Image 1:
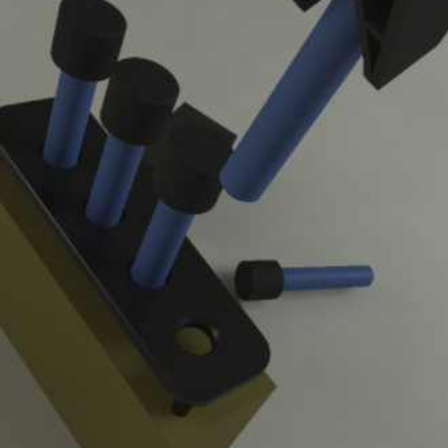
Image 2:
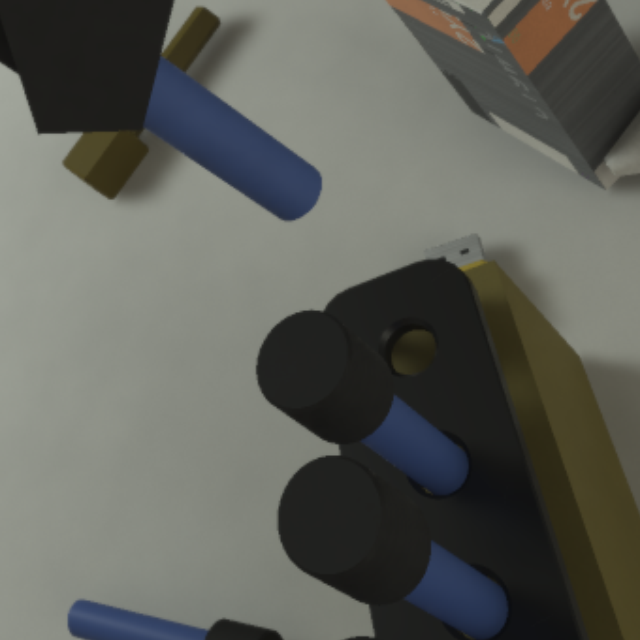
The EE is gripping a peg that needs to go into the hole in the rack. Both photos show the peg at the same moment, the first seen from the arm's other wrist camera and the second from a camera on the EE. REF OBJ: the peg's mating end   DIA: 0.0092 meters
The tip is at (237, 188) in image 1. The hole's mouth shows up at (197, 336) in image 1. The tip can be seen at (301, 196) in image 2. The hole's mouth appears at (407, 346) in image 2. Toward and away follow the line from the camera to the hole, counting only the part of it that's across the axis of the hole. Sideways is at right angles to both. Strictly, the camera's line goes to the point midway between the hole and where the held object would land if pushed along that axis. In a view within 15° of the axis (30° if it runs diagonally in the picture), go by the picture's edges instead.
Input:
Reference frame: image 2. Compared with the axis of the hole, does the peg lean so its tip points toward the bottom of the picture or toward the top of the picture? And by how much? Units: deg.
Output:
up, 6°

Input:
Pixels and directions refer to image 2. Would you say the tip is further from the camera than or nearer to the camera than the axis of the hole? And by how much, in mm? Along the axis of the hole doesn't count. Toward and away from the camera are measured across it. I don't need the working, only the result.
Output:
nearer, 8 mm

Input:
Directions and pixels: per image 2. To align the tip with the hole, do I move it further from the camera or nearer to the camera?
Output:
further

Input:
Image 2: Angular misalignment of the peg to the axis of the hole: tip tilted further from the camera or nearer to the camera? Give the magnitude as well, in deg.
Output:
nearer, 6°

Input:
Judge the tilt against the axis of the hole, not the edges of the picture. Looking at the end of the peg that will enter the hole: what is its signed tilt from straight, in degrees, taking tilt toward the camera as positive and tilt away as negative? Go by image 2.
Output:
6°
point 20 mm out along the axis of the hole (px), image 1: (222, 292)
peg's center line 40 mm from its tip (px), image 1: (349, 24)
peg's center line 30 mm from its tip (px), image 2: (161, 98)
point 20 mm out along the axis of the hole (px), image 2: (357, 302)
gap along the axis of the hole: 57 mm
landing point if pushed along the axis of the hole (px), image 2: (459, 347)
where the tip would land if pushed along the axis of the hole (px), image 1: (161, 339)
